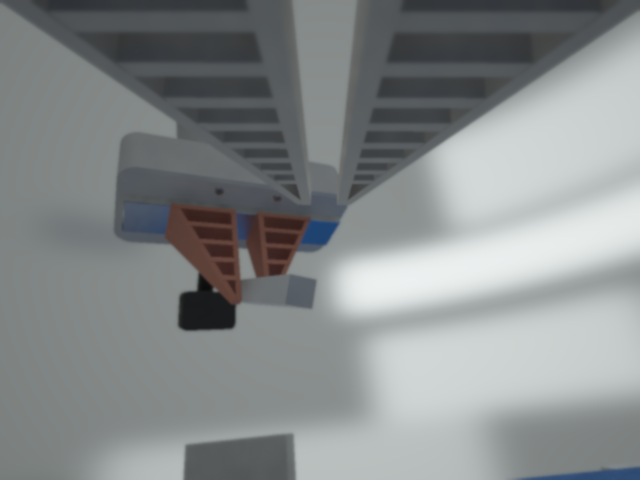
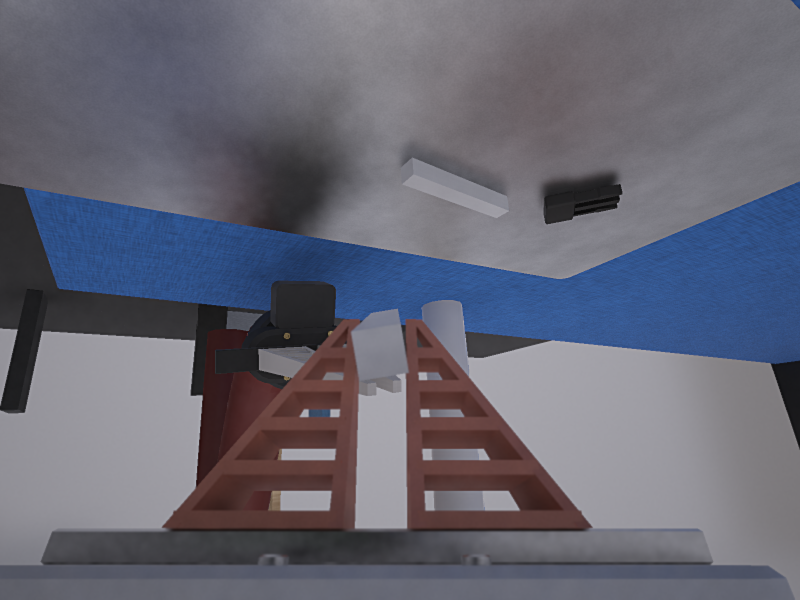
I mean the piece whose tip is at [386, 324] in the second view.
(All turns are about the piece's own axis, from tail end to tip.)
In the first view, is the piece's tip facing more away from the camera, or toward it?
Toward

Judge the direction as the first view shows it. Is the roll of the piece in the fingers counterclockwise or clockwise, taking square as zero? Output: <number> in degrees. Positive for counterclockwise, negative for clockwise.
-9
